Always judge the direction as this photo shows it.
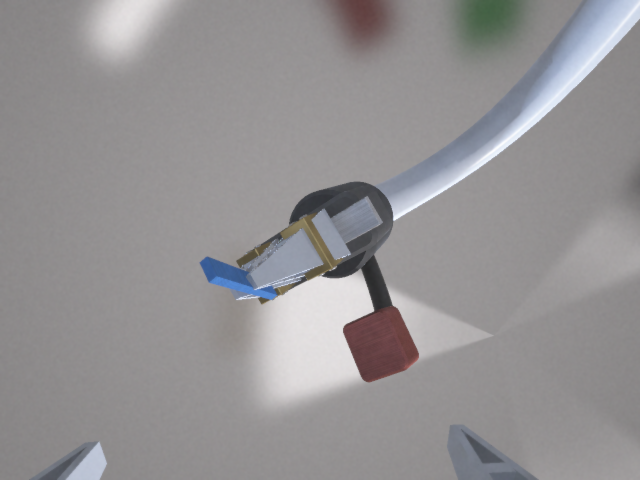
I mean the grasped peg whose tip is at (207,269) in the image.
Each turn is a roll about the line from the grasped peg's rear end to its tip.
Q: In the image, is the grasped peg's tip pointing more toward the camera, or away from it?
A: toward
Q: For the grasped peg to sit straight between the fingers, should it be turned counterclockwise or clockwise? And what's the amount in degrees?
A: 18° clockwise
